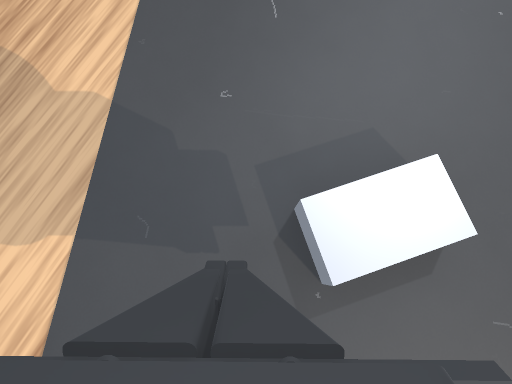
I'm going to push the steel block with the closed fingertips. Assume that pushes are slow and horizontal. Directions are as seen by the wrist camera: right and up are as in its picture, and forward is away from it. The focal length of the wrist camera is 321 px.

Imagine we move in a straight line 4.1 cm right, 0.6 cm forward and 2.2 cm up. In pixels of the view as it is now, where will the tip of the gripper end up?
(332, 212)

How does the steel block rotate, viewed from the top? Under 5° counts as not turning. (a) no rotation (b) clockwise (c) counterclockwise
b

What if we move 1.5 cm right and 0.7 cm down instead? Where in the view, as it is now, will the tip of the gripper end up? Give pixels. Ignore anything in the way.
(266, 291)

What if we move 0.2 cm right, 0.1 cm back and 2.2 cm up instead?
(230, 214)

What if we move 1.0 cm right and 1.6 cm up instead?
(252, 229)
